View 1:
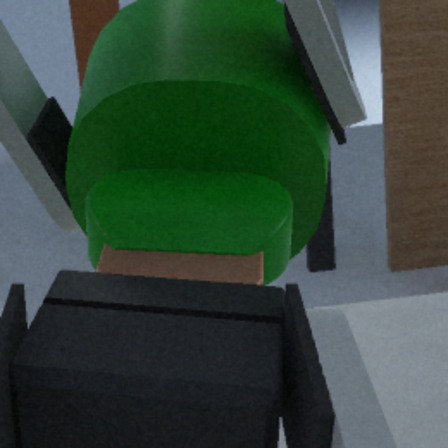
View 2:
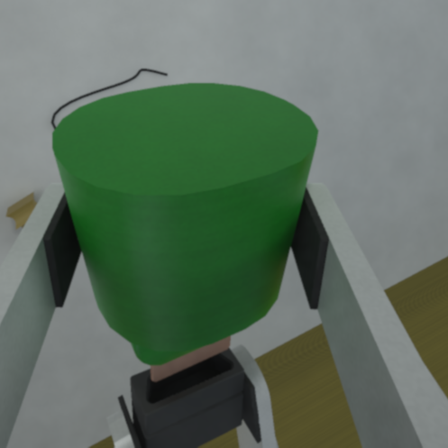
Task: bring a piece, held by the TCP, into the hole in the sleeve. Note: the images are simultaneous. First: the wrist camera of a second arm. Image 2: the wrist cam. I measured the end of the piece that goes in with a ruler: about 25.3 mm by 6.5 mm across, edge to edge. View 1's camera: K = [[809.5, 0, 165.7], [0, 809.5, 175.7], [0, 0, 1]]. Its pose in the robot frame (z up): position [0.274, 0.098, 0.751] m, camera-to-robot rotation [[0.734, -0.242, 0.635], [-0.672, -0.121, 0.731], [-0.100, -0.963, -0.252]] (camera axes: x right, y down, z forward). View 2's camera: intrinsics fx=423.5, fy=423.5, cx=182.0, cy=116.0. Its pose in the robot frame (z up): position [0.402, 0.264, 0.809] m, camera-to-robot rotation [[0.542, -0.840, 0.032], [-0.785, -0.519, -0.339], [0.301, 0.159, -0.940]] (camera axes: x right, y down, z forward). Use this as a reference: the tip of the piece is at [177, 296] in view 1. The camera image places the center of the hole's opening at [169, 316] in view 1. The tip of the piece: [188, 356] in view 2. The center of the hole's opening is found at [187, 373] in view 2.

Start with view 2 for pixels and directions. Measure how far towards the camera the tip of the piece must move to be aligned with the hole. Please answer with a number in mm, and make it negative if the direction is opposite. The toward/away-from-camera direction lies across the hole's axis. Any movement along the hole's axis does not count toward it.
+0.4
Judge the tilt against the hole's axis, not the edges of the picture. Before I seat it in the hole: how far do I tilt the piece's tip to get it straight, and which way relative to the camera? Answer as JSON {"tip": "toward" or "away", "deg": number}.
{"tip": "toward", "deg": 6}
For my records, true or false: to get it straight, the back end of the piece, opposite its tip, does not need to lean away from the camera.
False
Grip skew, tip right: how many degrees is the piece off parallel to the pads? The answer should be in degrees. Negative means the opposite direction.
0
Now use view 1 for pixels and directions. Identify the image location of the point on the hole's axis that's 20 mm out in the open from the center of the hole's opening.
[187, 249]
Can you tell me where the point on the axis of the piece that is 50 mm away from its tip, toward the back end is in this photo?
[200, 146]
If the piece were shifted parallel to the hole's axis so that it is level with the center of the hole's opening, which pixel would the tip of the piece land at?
[172, 318]
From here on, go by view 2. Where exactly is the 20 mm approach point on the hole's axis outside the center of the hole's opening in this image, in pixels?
[187, 319]
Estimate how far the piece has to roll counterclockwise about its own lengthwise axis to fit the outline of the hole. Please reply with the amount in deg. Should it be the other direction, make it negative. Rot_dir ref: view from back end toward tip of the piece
0
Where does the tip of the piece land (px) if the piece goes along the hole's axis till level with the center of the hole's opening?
[188, 371]
